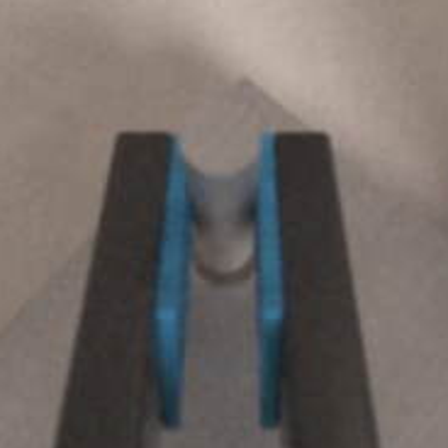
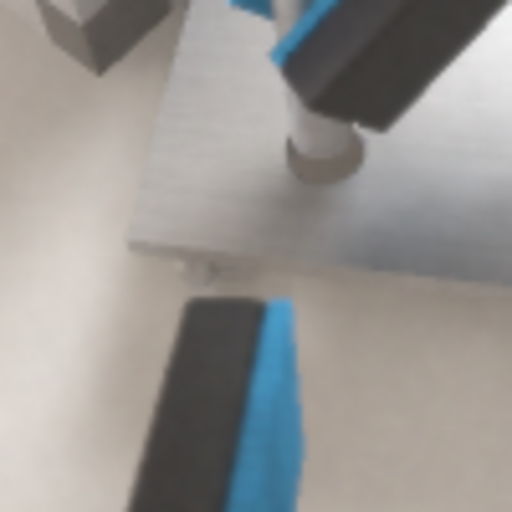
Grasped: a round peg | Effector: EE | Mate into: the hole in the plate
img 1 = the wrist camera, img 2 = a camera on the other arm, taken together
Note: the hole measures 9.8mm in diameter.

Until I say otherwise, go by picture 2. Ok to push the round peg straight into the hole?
Yes. It's lined up and straight, so guide it straight in.

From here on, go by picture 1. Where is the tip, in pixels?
(224, 244)

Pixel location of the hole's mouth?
(224, 251)

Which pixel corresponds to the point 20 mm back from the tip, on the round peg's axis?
(223, 207)

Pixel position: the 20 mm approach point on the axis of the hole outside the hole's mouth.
(222, 215)

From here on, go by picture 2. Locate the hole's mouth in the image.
(325, 149)

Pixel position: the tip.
(322, 133)

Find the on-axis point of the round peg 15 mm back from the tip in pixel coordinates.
(314, 64)

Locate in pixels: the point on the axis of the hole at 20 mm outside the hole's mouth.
(313, 59)

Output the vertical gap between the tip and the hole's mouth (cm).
0.39

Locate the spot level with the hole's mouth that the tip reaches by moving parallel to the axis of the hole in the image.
(324, 149)

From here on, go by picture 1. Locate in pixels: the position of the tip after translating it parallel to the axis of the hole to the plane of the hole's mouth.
(225, 250)
